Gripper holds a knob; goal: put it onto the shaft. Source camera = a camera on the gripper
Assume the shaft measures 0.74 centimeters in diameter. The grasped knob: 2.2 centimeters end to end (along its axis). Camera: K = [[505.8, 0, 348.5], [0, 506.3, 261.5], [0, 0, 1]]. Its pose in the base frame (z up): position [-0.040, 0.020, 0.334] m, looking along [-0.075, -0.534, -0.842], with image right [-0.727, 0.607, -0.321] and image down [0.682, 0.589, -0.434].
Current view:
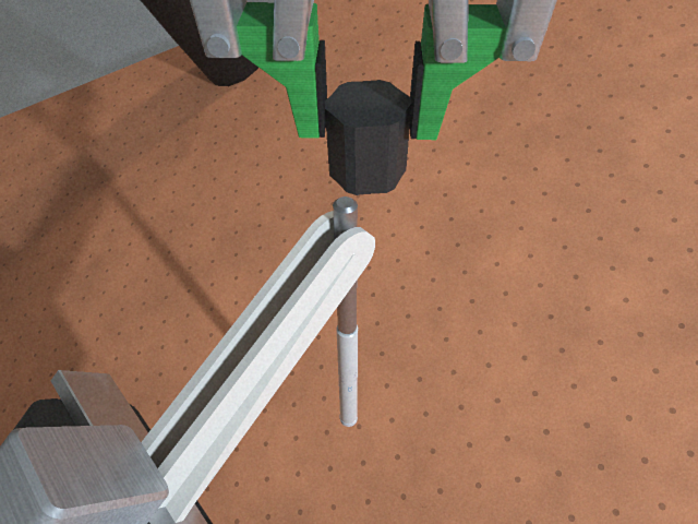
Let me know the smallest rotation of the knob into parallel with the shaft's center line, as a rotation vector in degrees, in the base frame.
[1, -2, 1]
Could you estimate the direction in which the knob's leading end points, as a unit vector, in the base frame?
[0.36, -0.02, -0.93]
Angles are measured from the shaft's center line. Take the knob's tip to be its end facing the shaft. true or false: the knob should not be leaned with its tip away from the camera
true
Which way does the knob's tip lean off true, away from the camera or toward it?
Away
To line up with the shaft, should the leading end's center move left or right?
Left
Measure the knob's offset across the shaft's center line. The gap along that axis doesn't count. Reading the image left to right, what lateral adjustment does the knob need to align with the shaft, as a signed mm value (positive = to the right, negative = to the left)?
-6.4 mm
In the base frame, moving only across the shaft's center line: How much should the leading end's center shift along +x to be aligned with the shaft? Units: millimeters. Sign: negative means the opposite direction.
+4.7
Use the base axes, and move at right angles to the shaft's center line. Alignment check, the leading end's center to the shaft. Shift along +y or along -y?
-y
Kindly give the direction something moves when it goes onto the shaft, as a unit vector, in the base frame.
[0.40, 0.00, -0.92]
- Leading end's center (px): (367, 170)
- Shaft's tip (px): (345, 202)
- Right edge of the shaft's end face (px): (353, 202)
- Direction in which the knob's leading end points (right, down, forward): [0.02, 0.64, 0.77]
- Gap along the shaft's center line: 11.7 mm
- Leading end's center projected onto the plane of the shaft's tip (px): (366, 202)
